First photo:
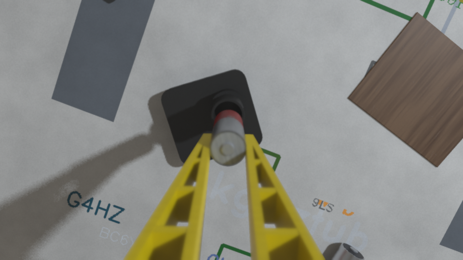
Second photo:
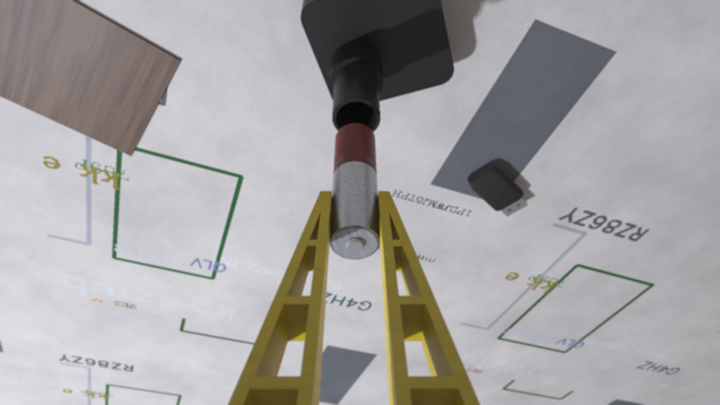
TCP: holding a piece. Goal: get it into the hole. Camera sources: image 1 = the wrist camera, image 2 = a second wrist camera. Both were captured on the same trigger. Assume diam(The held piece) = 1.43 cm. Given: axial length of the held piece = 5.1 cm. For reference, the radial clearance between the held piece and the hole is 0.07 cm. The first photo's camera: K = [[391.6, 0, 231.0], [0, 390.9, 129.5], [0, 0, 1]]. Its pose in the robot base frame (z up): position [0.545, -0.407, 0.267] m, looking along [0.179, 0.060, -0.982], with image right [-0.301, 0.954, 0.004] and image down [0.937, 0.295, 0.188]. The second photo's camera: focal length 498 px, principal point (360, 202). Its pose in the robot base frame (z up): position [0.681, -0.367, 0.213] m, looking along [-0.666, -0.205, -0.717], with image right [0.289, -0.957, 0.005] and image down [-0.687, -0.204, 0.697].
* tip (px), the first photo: (228, 123)
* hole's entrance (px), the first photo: (227, 115)
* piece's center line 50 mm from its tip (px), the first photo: (227, 148)
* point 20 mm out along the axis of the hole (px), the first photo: (227, 121)
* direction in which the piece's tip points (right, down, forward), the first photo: [0.00, -0.21, 0.98]
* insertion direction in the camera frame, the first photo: [0.00, -0.19, 0.98]
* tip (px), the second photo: (355, 139)
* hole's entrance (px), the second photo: (356, 119)
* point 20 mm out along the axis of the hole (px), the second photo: (356, 152)
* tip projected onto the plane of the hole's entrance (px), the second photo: (355, 115)
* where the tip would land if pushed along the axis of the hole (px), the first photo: (228, 118)
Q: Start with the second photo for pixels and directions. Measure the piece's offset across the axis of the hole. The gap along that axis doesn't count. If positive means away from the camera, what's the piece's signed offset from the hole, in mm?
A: -1.8 mm
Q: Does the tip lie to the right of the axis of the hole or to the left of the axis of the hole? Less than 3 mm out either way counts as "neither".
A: neither
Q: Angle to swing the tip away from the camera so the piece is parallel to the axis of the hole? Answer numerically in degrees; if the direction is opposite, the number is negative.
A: -1
